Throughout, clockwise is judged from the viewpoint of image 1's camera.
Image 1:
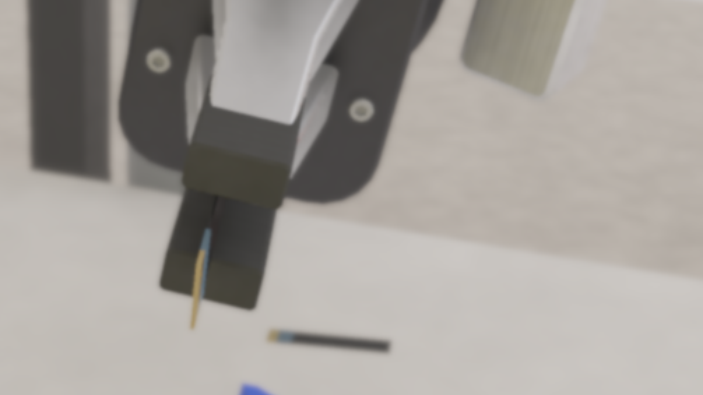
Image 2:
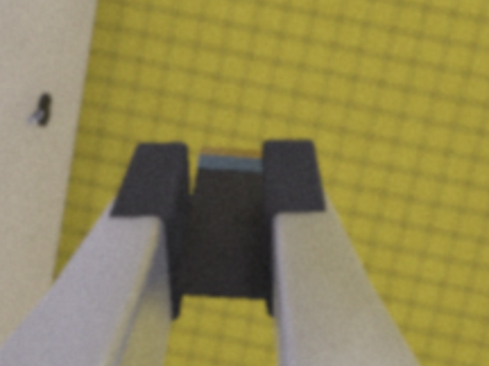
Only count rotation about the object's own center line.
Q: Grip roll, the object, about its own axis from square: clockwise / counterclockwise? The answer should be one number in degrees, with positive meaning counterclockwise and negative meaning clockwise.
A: 6
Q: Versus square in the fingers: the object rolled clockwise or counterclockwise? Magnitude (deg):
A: counterclockwise, 6°
